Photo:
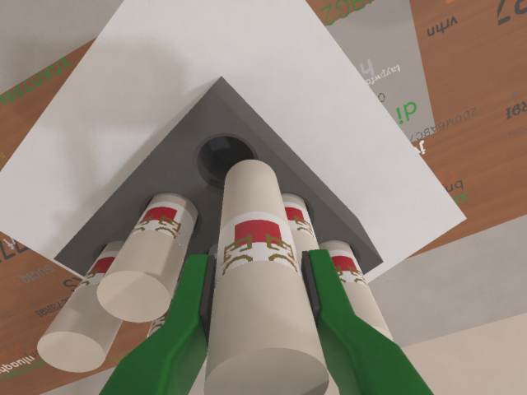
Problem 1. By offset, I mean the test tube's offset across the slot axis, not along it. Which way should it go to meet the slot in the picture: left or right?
Left

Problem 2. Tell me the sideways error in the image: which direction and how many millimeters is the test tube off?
Right, 12.9 mm

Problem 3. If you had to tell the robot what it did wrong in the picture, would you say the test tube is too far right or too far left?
I'd say it's too far right.

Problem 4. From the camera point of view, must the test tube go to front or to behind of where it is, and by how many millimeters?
To front, 7.3 mm

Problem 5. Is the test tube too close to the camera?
No.

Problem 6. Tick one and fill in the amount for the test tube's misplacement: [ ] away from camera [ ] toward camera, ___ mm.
Away from camera, 7.3 mm

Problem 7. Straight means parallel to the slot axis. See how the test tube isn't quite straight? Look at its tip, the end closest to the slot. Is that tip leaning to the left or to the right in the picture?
Left

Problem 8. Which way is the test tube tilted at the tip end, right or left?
Left

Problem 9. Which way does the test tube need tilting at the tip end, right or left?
Right
